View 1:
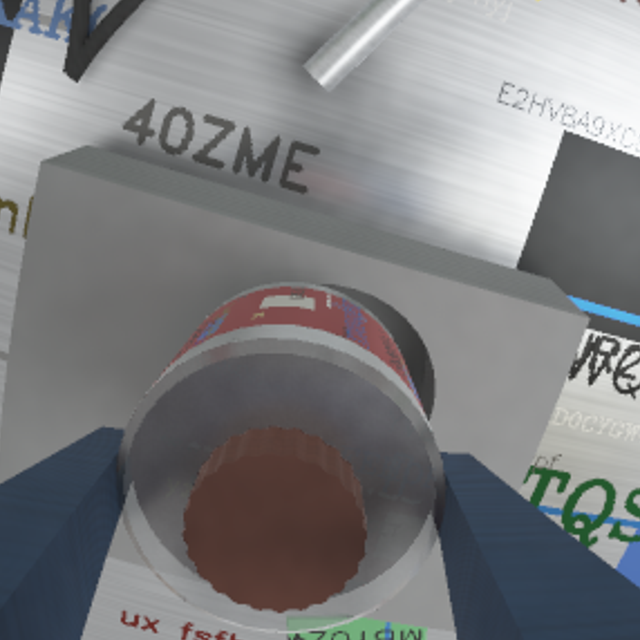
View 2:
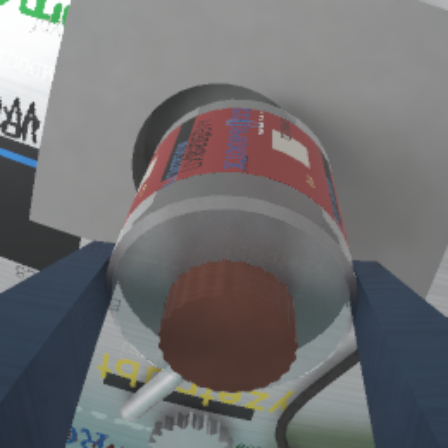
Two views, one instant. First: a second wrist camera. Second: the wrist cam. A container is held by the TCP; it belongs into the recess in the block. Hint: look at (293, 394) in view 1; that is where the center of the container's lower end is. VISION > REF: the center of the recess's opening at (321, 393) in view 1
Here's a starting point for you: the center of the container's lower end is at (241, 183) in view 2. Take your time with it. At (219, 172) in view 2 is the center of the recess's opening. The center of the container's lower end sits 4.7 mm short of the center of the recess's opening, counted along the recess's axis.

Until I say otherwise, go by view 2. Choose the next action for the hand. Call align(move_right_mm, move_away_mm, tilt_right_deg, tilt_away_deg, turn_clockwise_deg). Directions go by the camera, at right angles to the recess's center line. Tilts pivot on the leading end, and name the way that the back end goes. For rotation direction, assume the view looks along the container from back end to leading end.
align(-7.4, -0.5, -1, -8, 0)
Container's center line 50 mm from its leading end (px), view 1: (282, 474)
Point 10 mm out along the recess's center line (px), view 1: (321, 410)
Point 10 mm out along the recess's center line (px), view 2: (217, 182)
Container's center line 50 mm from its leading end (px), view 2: (232, 277)
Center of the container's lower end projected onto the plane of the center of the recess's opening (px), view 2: (241, 178)
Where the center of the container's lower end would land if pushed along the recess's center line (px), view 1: (293, 386)
